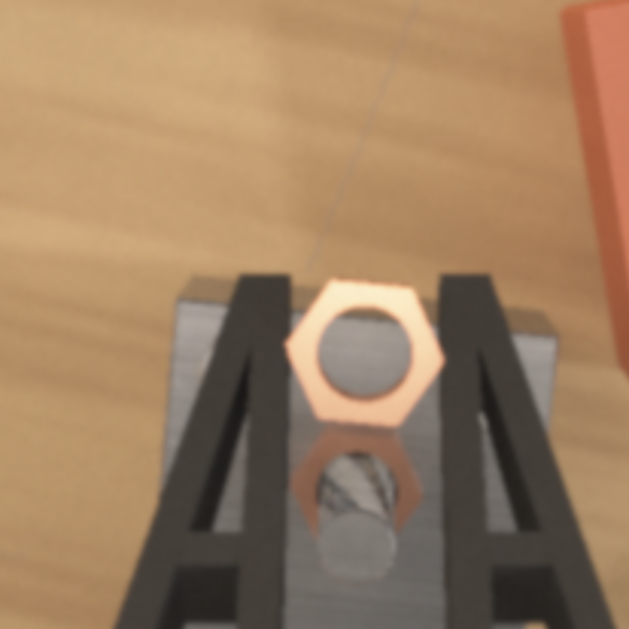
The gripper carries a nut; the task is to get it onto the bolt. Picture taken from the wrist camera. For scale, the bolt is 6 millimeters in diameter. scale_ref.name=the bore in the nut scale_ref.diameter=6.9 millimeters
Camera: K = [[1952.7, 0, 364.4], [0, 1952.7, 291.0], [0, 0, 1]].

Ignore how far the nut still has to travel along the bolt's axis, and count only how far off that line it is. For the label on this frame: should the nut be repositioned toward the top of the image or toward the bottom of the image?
Bottom
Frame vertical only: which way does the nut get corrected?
Toward the bottom
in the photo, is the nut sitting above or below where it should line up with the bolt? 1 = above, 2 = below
1
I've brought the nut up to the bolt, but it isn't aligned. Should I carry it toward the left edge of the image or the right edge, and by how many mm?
The left edge, 0.7 mm
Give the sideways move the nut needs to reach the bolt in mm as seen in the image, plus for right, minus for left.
-0.7 mm
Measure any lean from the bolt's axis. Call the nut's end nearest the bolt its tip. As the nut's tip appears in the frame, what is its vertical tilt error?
Tip tilted down
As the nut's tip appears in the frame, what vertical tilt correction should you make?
Tip tilted up
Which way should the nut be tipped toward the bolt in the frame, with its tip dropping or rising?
rising
